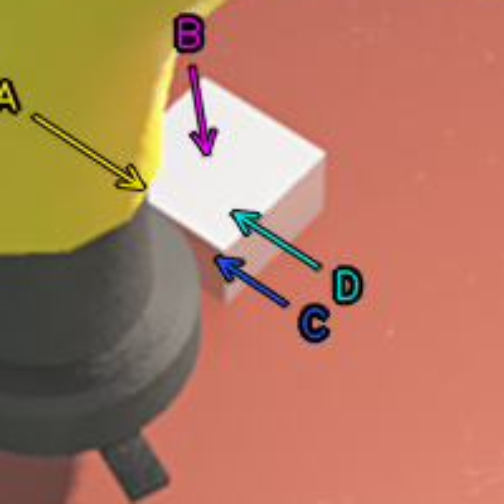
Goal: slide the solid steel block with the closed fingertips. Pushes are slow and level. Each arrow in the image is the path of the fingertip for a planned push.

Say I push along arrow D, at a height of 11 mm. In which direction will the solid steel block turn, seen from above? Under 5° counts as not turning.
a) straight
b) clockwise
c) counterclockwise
a
